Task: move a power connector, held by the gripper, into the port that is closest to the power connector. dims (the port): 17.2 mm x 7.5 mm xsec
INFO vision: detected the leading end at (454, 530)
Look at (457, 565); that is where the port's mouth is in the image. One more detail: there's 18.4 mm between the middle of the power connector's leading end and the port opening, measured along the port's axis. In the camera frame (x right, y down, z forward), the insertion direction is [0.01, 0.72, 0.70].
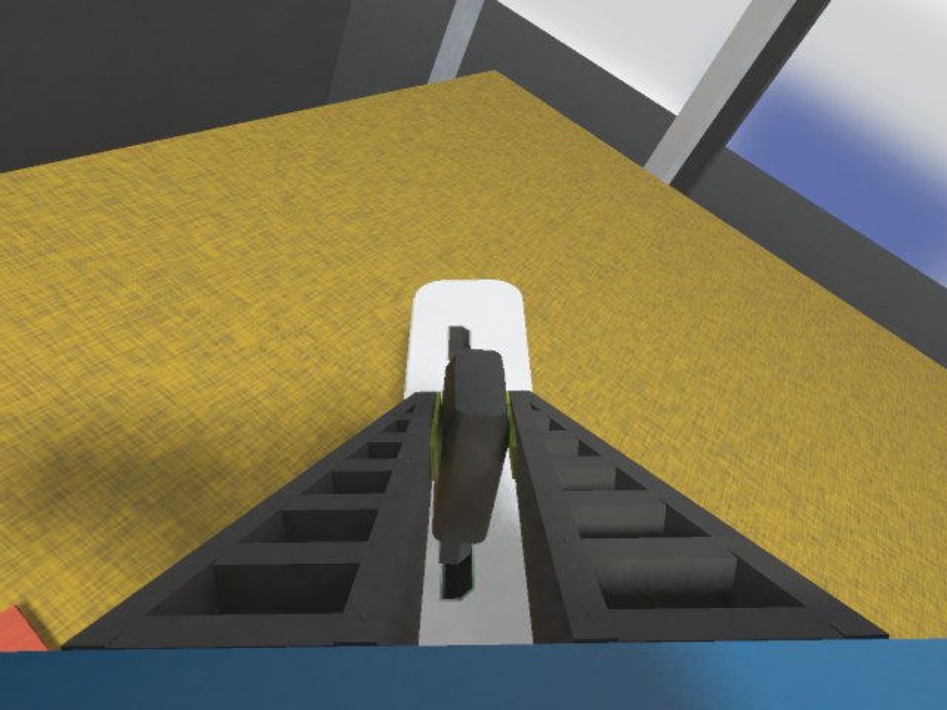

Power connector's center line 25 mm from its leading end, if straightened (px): (450, 466)

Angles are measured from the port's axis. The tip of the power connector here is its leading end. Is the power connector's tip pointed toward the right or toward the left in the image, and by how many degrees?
Toward the left, 7°

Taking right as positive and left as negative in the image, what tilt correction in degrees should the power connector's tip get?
7°

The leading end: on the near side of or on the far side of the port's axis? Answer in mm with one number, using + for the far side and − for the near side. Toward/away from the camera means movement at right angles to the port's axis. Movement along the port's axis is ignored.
-0.8
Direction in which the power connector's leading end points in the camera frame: [-0.11, 0.71, 0.69]
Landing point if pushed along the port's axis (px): (456, 568)

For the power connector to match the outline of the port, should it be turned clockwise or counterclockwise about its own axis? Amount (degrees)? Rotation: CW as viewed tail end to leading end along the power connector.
0 deg

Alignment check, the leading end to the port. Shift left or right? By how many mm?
0.2 mm right

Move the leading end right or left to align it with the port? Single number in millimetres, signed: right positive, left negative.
0.2
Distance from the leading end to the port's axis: 0.8 mm
